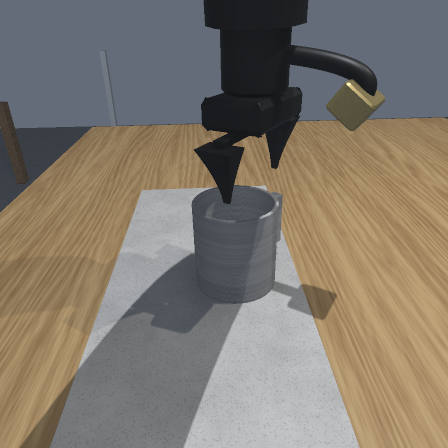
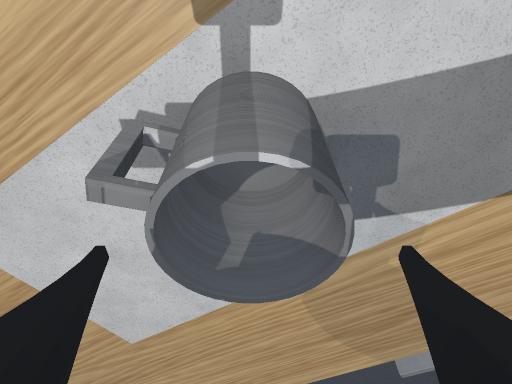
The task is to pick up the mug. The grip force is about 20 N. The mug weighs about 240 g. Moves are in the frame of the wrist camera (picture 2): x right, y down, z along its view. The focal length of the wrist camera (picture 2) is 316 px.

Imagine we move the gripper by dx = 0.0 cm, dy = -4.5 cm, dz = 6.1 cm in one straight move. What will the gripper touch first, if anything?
The mug

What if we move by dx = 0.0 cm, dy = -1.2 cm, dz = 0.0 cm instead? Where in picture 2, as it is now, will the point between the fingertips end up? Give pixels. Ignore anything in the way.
(254, 211)

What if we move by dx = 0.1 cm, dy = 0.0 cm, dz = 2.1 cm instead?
(256, 240)

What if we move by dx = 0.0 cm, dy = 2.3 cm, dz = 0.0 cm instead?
(254, 325)

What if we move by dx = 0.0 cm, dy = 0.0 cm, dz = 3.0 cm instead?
(254, 237)

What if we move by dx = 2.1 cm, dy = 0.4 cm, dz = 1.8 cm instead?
(311, 252)

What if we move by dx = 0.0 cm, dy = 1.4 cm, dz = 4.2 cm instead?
(254, 263)
